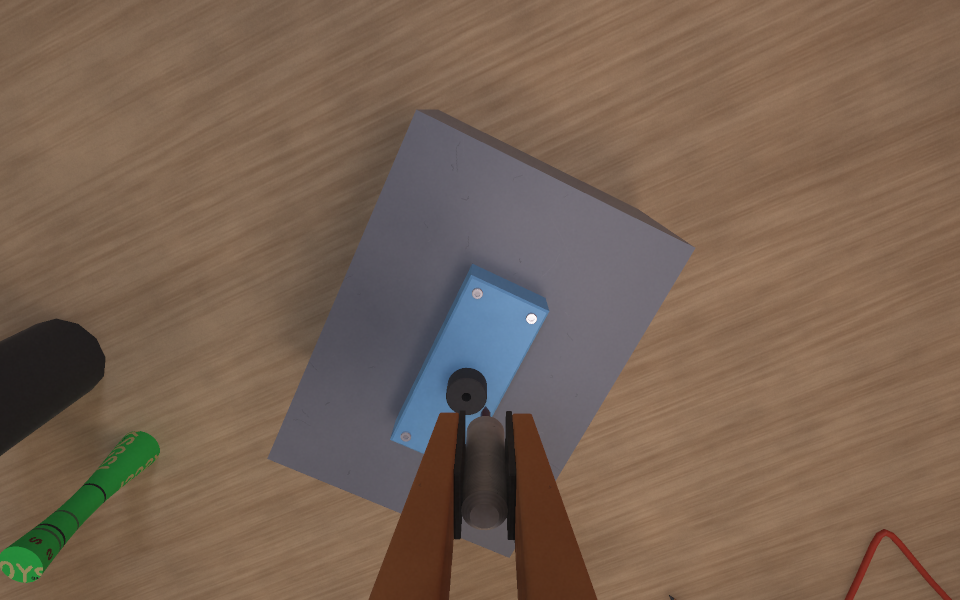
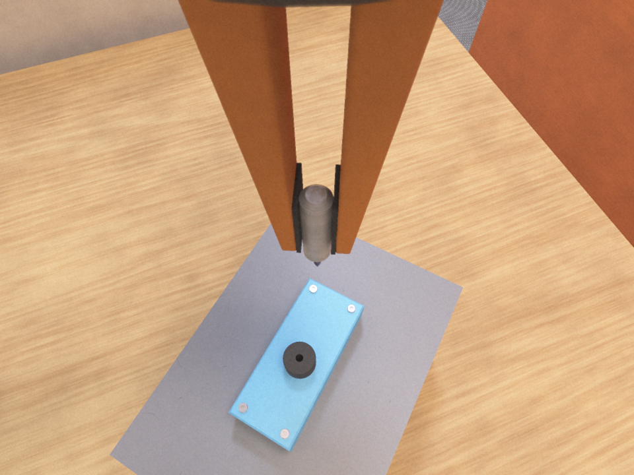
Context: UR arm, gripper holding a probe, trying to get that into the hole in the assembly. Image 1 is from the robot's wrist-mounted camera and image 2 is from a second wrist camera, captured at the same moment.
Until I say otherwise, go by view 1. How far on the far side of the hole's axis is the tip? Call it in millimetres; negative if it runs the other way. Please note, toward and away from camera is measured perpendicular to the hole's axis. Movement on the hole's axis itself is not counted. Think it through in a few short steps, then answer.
View 1: tip at [485, 406], hole at [466, 397]
View 2: tip at [317, 266], hole at [299, 357]
Let g be the gap along the axis, d the offset away from view 1's camera, and s the offset to the right in view 1
s ≈ 6.9 mm
In view 1 it looks 2.4 mm out along the axis: 0.45 g + 0.89 d - 0.03 s = 2.4
In view 2 it looks 33.5 mm out along the axis: 0.21 g - 0.92 d - 0.32 s = 33.5
Solving: g = 56.9 mm, d = -25.8 mm
Answer: -25.8
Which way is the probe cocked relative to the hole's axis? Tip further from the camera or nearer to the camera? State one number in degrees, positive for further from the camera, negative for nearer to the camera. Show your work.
If it were straight, the probe would be seen about 27° from end-on
It's seen about 27° from end-on
Its back end leans 27 - 27 = 0°
Answer: 0
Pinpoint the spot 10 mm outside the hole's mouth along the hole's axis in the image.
[465, 408]
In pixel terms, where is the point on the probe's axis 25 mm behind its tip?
[485, 451]
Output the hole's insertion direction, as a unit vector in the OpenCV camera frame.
[0.01, -0.30, 0.95]
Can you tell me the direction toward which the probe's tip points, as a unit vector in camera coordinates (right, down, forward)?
[0.01, -0.30, 0.95]
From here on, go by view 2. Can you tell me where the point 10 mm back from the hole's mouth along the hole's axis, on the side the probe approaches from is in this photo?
[298, 353]
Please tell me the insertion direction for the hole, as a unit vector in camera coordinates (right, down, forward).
[0.01, 0.47, 0.88]
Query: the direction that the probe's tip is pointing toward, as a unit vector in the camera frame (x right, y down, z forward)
[0.01, 0.47, 0.88]
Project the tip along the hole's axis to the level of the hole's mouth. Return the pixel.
[318, 310]
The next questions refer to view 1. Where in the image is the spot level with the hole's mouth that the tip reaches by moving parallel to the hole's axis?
[486, 339]
